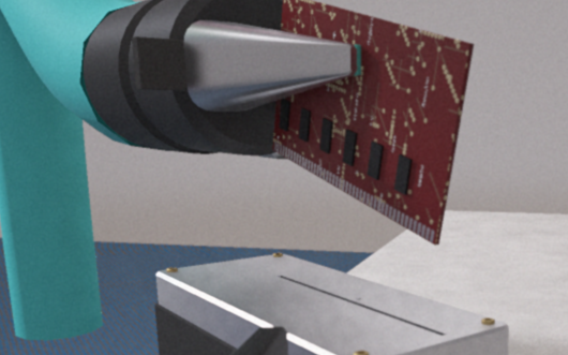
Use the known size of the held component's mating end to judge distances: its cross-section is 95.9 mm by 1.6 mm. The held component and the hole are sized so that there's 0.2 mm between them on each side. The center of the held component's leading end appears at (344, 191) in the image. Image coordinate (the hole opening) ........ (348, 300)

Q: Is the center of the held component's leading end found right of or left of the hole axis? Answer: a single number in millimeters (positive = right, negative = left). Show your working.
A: Leading end at (344, 191), hole at (348, 300)
Gap along the axis ≈ 35.9 mm
Pushed straight in, it lands at (347, 296)
Its miss has a component of 1.5 px left
Scale that way ≈ 2.99 px/mm
Offset = 1.5 / 2.99 = 0.5 mm
Final answer: -0.5

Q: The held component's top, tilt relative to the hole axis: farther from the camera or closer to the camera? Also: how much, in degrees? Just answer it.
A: closer, 11°

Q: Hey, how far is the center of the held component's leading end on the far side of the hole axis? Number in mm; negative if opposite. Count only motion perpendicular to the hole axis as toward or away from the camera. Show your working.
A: Leading end at (344, 191), hole at (348, 300)
Gap along the axis ≈ 35.9 mm
Pushed straight in, it lands at (347, 296)
Its miss has a component of 3.9 px farther from the camera
Scale that way ≈ 0.77 px/mm
Offset = 3.9 / 0.77 = 5.1 mm
Final answer: 5.1
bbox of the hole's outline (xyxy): [279, 276, 441, 333]
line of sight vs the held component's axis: 72°
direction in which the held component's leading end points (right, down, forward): [-0.16, 0.91, 0.39]
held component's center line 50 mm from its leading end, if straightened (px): (340, 31)
